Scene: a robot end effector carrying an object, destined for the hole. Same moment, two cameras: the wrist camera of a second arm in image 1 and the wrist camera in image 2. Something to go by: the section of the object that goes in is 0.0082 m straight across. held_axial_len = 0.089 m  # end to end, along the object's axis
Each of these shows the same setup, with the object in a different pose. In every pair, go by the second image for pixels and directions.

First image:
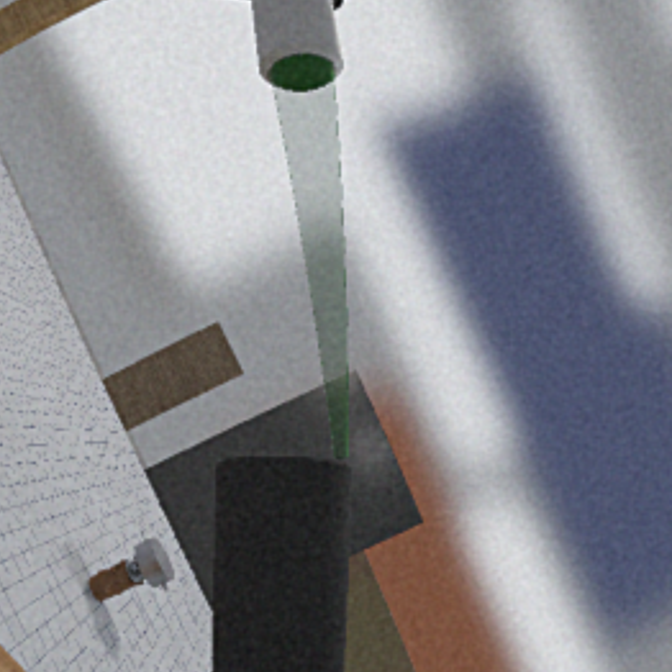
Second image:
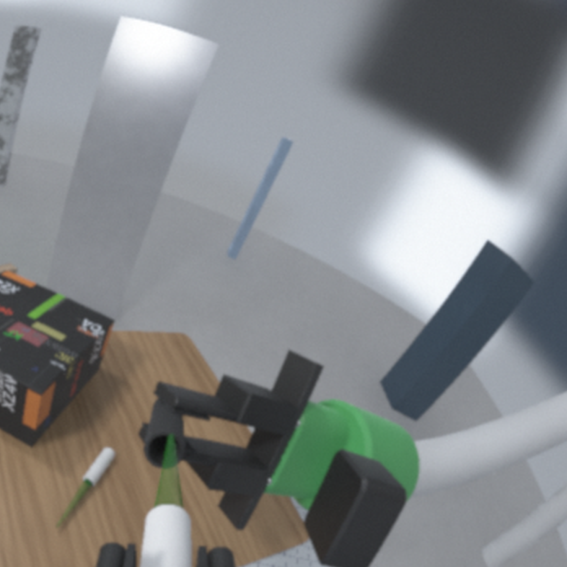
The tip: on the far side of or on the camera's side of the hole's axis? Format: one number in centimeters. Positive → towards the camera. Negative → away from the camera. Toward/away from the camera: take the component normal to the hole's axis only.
0.59
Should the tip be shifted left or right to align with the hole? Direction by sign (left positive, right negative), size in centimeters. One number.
0.22
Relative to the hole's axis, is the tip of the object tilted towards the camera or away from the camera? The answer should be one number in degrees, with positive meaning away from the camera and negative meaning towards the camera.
-5
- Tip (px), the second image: (171, 435)
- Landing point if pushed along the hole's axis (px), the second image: (171, 435)
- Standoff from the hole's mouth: 0.06 cm

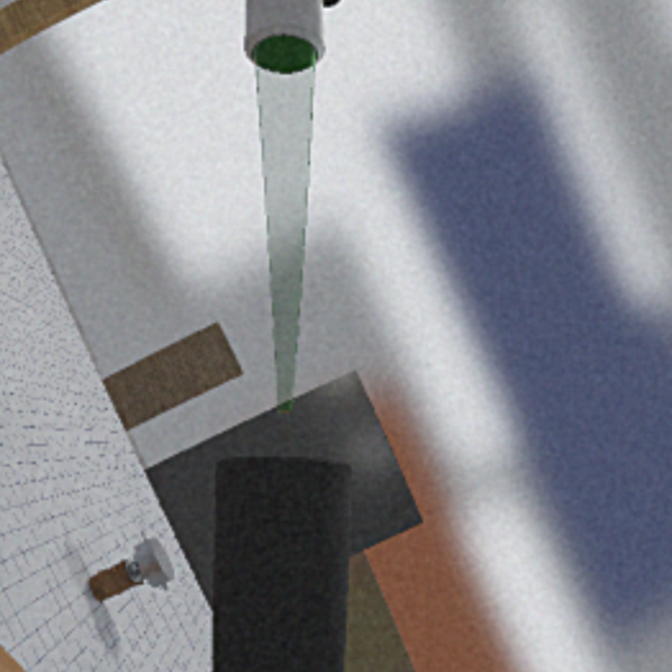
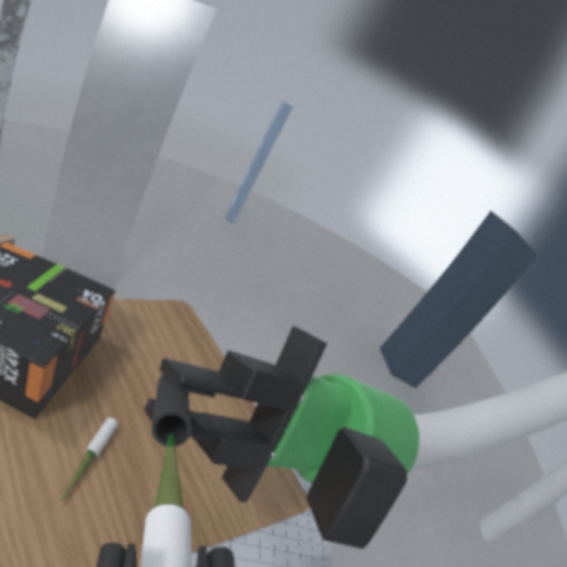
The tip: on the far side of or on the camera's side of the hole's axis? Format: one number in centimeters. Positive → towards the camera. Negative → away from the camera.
0.00
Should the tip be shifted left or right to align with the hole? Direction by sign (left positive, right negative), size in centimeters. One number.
0.00
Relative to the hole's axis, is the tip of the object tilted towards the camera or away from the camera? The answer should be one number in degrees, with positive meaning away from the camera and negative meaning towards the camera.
0
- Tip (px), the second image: (171, 435)
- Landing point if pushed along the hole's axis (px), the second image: (171, 429)
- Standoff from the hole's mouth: 0.56 cm

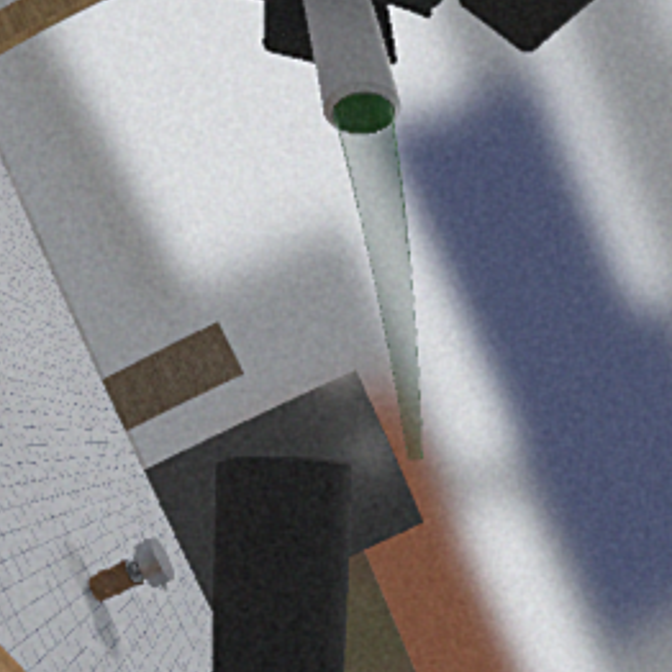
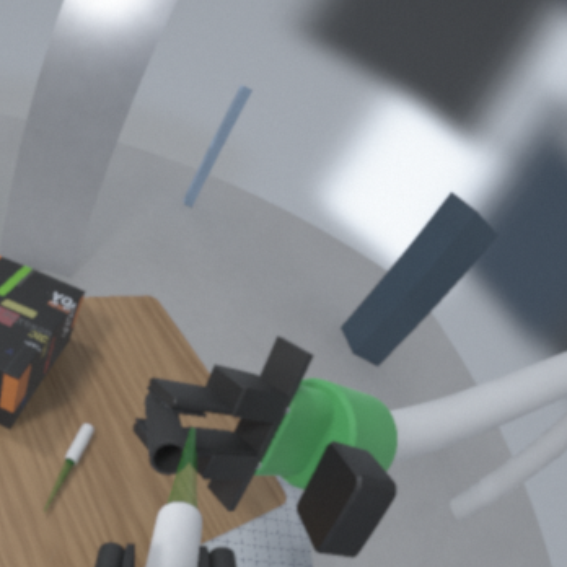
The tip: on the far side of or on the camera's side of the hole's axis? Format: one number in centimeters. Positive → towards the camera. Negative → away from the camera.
0.97
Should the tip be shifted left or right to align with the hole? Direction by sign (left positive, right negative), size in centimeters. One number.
1.05
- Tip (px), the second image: (192, 429)
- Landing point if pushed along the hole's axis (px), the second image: (192, 428)
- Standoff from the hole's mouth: 0.05 cm

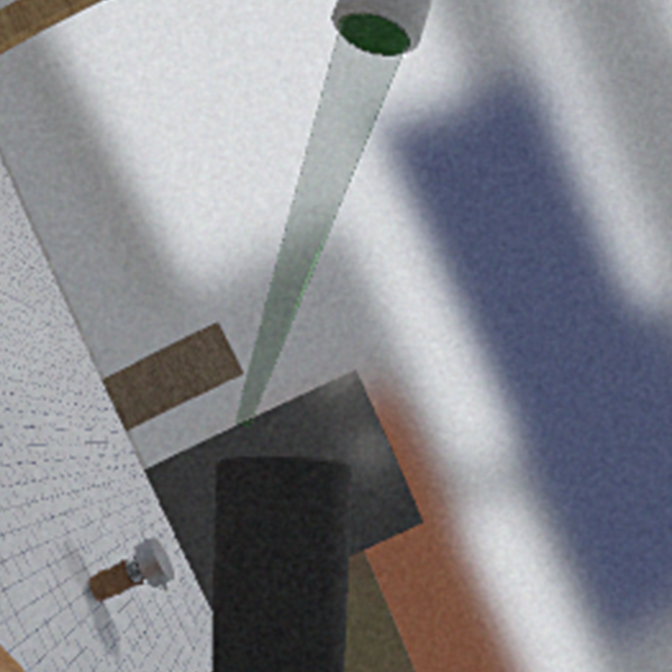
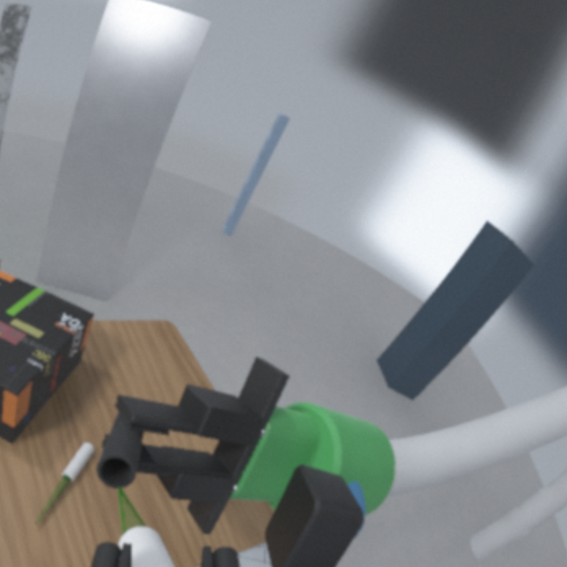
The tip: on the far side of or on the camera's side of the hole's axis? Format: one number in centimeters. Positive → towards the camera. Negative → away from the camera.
-0.47
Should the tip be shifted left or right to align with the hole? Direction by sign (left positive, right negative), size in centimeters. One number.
0.30
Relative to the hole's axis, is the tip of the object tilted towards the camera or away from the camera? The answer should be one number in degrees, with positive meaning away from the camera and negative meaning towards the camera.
17
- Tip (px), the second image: (119, 489)
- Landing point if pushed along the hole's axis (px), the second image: (121, 484)
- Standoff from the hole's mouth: 0.35 cm

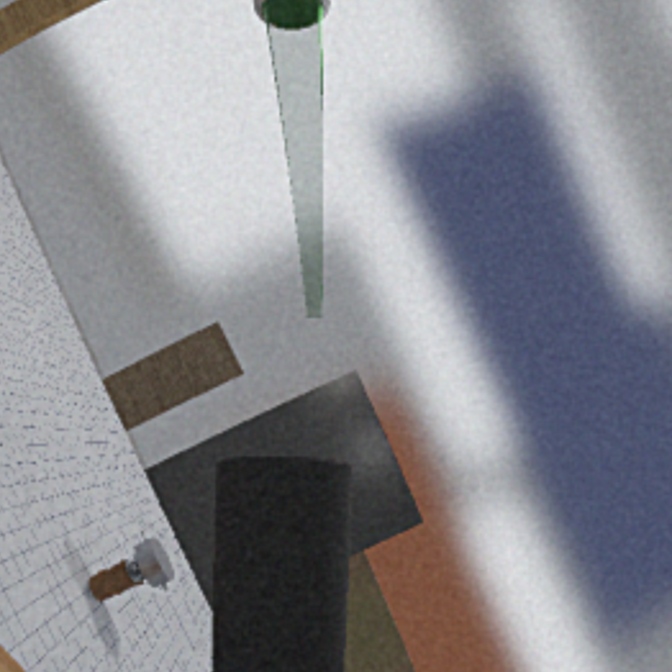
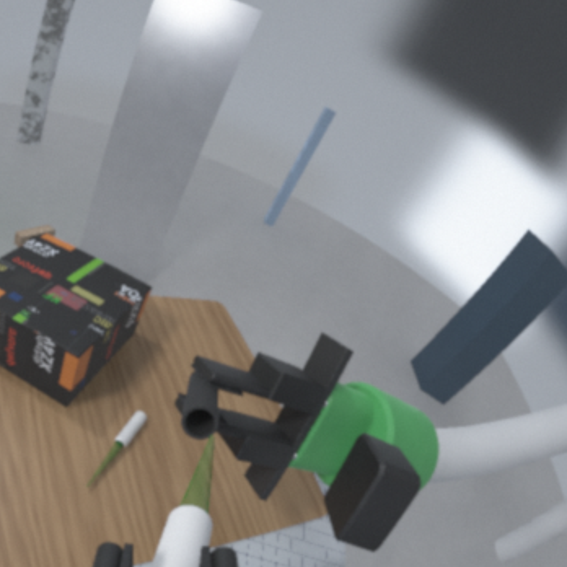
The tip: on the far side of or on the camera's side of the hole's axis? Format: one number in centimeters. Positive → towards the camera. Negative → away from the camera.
0.13
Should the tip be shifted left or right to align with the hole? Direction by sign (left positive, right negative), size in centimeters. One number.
0.49
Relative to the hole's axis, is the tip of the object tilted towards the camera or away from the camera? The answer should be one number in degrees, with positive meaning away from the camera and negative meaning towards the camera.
0
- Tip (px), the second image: (212, 437)
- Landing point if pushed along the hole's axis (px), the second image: (212, 420)
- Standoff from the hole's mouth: 1.56 cm
